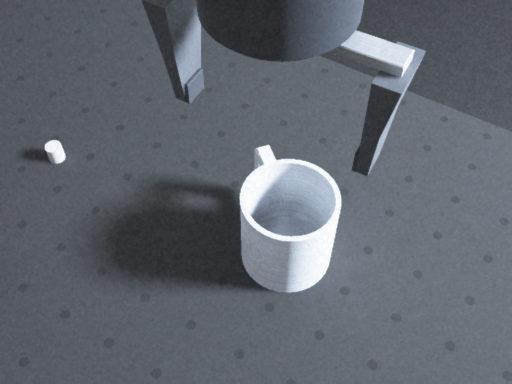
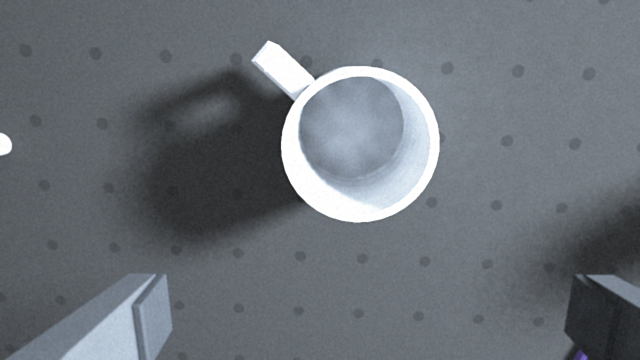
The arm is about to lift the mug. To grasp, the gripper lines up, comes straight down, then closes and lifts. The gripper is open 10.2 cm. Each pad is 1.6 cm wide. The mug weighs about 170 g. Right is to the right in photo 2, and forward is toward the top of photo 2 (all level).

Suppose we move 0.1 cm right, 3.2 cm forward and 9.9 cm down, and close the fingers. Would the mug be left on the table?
No

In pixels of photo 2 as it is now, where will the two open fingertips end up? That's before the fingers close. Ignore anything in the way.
(242, 125) and (462, 124)

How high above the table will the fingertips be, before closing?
6.9 cm

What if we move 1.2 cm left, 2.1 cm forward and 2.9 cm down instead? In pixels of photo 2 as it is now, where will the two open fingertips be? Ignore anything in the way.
(159, 192) and (485, 192)

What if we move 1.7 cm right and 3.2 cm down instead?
(256, 249) and (566, 249)

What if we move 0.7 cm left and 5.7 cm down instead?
(205, 222) and (467, 222)

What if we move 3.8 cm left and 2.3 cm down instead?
(76, 260) and (402, 261)

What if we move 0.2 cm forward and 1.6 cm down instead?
(188, 266) and (538, 266)

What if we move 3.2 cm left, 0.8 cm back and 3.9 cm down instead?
(124, 261) and (411, 262)
